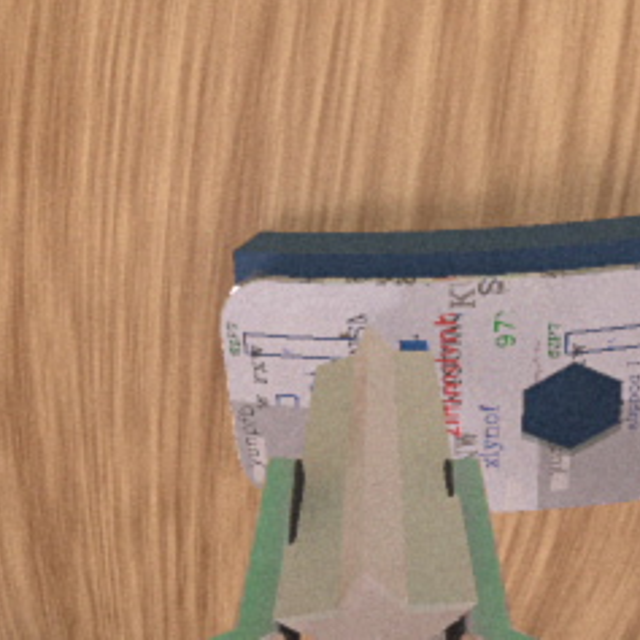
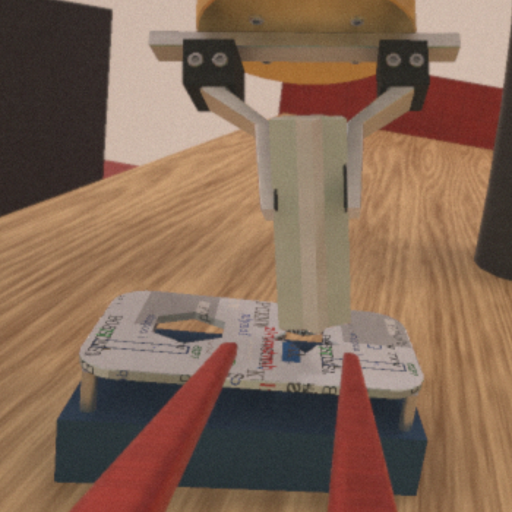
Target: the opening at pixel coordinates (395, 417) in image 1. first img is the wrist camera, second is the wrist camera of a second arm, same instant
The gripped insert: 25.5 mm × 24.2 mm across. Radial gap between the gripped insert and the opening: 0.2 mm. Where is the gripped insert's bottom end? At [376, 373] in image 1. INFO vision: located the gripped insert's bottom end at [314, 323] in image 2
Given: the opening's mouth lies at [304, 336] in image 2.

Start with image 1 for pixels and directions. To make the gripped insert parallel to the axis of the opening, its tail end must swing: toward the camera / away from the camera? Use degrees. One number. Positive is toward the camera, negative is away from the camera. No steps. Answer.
1
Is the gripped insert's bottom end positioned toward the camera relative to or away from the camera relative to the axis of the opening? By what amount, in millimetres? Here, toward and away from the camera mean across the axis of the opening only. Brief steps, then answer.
Image 1: tip at [376, 373], opening at [395, 417]
Image 2: tip at [314, 323], opening at [304, 336]
Let g be the gap along the axis, d the offset away from image 1's camera, and s the offset to the right in image 1
s ≈ -7.3 mm
In image 1 it looks -8.6 mm out along the axis: 0.53 g + 0.85 d + 0.03 s = -8.6
In image 2 it looks 5.0 mm out along the axis: 0.91 g + 0.41 d + 0.1 s = 5.0
Solving: g = 14.9 mm, d = -19.2 mm
Final answer: toward, 19.2 mm
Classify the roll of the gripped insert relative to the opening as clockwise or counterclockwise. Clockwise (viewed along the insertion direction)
counterclockwise
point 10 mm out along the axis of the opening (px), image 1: [389, 437]
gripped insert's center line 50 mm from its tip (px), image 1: [378, 524]
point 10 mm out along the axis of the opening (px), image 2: [308, 313]
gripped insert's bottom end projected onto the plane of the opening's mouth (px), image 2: [308, 361]
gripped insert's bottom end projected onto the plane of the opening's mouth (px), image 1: [387, 346]
